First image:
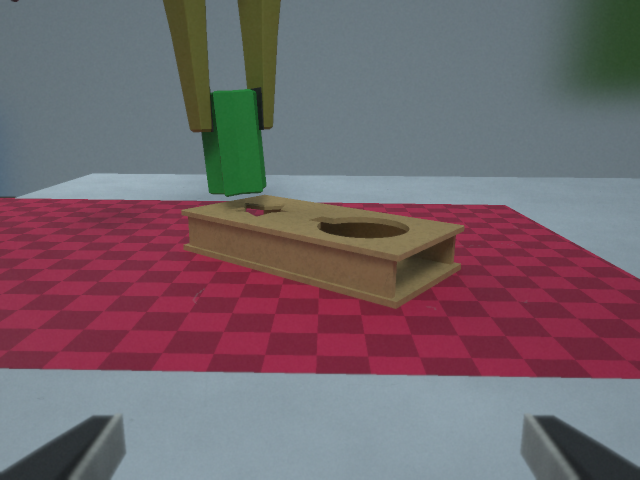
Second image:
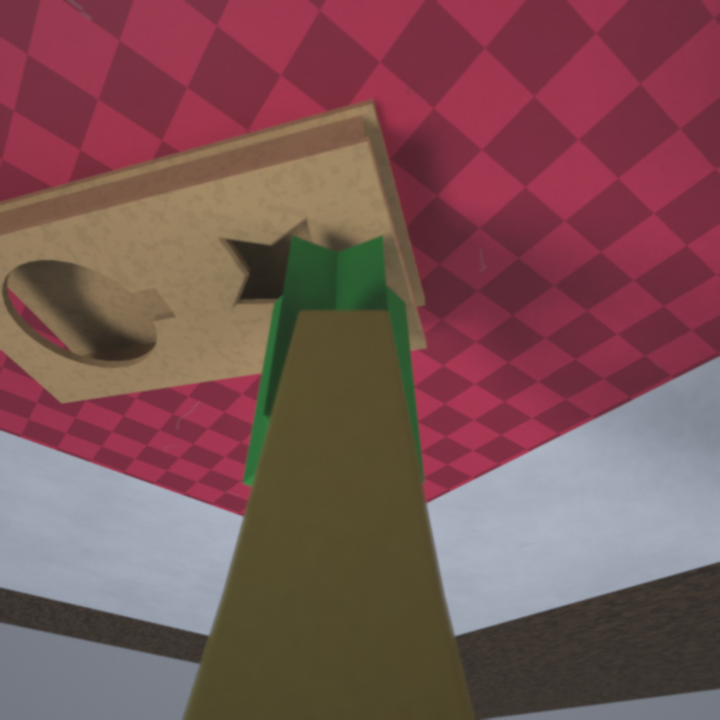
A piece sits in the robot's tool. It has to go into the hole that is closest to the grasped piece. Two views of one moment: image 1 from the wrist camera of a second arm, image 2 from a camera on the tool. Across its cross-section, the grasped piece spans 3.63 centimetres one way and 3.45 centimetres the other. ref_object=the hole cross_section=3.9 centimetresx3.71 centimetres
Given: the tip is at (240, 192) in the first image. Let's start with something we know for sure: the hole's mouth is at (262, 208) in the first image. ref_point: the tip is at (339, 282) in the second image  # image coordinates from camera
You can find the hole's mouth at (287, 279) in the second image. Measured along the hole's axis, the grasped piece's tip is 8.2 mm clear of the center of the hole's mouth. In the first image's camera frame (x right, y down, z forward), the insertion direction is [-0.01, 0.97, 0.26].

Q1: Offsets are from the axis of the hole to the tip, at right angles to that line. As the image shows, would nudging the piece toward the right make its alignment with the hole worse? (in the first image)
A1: No
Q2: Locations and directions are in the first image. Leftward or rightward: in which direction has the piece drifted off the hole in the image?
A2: Leftward
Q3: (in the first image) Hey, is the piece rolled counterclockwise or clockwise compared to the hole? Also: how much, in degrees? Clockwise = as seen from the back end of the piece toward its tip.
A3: 16° clockwise
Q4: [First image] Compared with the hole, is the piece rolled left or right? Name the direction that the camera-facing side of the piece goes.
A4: Left
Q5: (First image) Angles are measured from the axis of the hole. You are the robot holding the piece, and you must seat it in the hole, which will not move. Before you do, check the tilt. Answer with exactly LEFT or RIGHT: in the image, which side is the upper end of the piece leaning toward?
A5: LEFT
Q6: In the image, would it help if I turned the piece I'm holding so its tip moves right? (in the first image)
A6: No
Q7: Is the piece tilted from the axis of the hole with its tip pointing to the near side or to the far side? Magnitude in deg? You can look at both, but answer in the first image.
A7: 2° to the near side
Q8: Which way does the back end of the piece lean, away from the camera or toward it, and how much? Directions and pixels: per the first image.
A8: Away from the camera, 2 degrees.
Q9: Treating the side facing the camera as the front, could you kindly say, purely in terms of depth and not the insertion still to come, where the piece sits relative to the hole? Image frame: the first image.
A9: Behind it
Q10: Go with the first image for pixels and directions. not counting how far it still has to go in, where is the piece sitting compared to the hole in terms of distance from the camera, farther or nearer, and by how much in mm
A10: farther, 11 mm
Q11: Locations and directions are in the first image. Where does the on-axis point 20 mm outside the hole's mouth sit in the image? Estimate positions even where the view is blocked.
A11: (261, 175)
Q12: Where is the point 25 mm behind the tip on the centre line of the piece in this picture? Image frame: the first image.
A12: (235, 151)
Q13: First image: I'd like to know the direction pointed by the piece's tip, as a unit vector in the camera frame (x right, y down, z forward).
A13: [0.07, 0.97, 0.24]
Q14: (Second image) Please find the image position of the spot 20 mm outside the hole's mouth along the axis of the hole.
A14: (275, 327)
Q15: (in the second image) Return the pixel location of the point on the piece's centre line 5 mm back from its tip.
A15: (338, 294)
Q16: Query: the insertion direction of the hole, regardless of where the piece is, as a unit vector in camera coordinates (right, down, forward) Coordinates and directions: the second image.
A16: [0.06, -0.74, 0.67]
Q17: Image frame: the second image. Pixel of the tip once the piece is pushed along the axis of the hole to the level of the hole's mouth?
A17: (341, 264)
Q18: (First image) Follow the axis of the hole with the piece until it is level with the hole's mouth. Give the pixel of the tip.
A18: (240, 205)
